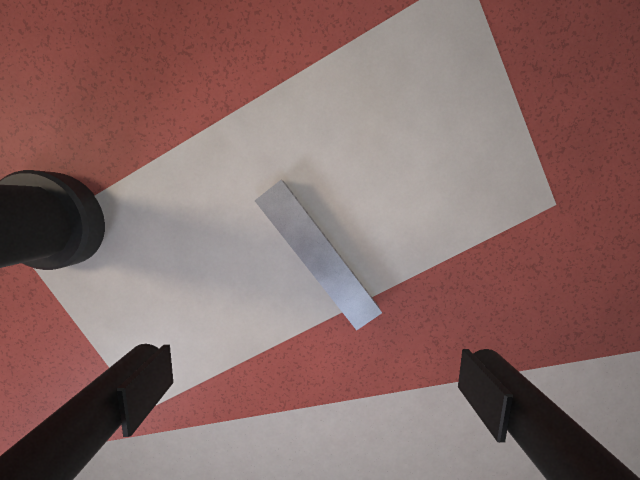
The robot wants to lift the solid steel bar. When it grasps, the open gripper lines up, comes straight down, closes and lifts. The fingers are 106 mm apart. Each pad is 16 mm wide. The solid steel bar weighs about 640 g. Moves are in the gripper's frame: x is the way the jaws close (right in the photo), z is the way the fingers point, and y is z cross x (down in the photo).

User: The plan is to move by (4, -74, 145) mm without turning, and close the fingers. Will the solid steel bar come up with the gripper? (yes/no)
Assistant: no
